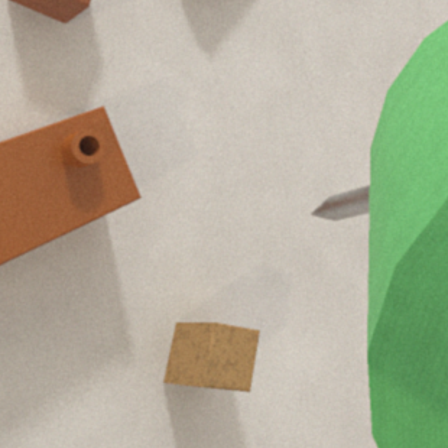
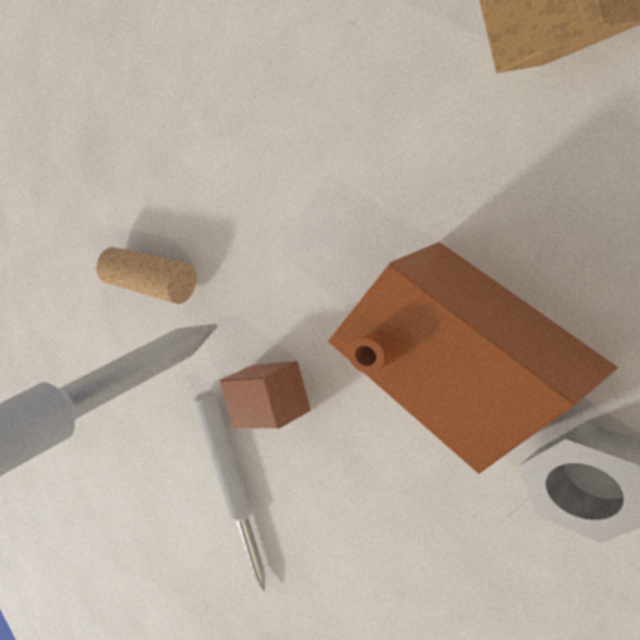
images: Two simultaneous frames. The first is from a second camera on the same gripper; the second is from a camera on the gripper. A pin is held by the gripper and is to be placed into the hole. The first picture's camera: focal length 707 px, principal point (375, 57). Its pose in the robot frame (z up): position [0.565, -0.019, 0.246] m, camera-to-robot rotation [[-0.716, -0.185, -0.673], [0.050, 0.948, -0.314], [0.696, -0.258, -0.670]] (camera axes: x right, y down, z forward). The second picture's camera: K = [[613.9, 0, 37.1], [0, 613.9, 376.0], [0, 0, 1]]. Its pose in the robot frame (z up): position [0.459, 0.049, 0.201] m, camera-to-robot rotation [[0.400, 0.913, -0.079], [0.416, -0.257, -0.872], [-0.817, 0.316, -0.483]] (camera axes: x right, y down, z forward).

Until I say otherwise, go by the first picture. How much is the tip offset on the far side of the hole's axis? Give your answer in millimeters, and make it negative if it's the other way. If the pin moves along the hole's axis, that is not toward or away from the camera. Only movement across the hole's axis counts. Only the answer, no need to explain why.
13.2
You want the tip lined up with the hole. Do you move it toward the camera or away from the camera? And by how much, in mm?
Toward, 13.2 mm
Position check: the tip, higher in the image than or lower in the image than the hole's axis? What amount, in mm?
Lower, 33.6 mm
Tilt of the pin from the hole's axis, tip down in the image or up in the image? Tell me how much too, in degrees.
Down, 3°
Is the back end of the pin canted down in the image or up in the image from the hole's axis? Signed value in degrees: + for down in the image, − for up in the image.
-3
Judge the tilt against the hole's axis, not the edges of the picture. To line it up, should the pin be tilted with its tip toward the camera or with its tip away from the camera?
Tilt it 3° with its tip toward the camera.
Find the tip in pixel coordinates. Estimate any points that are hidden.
(312, 213)
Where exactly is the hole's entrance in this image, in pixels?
(89, 145)
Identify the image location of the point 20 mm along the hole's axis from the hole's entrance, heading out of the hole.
(119, 133)
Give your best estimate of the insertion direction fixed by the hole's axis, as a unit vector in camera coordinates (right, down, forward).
[-0.70, 0.26, 0.67]
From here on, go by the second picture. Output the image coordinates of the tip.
(215, 325)
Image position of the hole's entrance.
(365, 355)
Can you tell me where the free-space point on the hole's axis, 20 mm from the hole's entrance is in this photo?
(324, 377)
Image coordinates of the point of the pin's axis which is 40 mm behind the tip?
(50, 412)
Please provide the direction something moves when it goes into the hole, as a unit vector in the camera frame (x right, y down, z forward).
[0.82, -0.32, 0.48]
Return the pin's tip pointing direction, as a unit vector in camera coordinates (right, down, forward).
[0.80, -0.39, 0.45]
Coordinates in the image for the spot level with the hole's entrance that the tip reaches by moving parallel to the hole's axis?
(422, 241)
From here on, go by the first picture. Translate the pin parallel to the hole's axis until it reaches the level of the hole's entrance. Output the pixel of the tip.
(155, 241)
